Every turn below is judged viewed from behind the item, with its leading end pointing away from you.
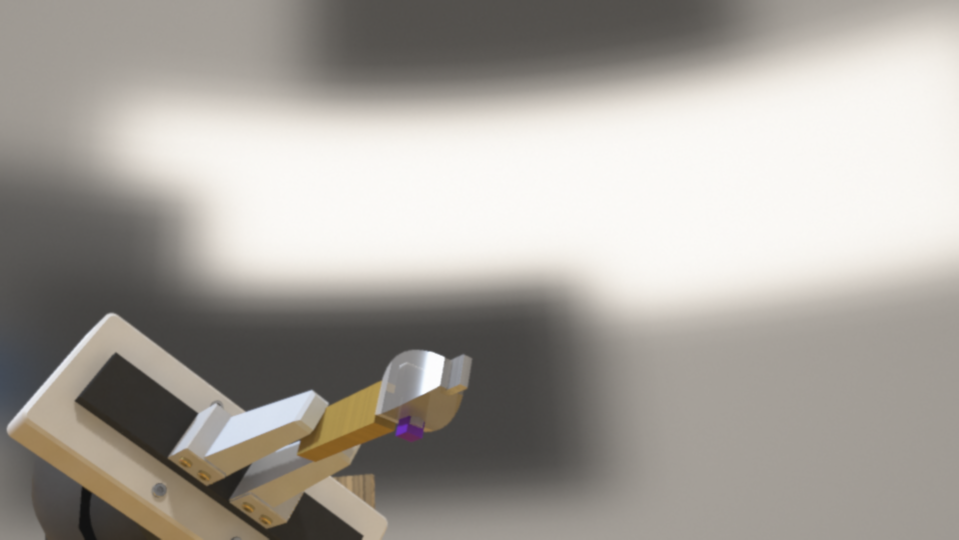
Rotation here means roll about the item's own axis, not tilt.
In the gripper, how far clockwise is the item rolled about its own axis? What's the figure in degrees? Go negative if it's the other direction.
17
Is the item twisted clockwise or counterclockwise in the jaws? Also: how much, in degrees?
Clockwise, 17°
